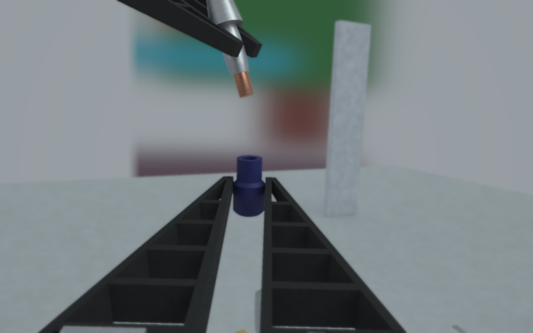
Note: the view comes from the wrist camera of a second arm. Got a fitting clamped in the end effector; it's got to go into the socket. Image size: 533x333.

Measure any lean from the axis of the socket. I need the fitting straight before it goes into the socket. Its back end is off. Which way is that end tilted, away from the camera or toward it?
Away from the camera.

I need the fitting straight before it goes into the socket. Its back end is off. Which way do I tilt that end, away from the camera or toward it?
Toward the camera.

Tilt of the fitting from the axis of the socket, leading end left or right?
Right

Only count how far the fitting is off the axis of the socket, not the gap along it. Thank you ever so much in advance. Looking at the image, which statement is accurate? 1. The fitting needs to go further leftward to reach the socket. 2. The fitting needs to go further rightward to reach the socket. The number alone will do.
2

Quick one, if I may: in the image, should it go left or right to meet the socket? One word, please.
right

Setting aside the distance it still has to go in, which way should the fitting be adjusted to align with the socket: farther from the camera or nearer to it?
Farther

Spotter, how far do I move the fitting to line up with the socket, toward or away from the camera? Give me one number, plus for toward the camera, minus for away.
-9.1 mm

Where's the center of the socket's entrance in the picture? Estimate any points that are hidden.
(249, 158)

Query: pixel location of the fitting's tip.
(246, 95)

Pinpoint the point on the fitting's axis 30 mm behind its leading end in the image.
(224, 18)

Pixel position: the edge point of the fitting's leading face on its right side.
(253, 93)

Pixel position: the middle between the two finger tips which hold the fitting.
(247, 50)

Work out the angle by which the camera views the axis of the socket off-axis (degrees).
77°

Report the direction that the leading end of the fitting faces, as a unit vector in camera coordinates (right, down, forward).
[0.28, 0.96, 0.05]

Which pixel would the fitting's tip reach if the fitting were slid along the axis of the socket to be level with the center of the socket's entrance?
(246, 163)

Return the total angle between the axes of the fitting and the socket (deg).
21°
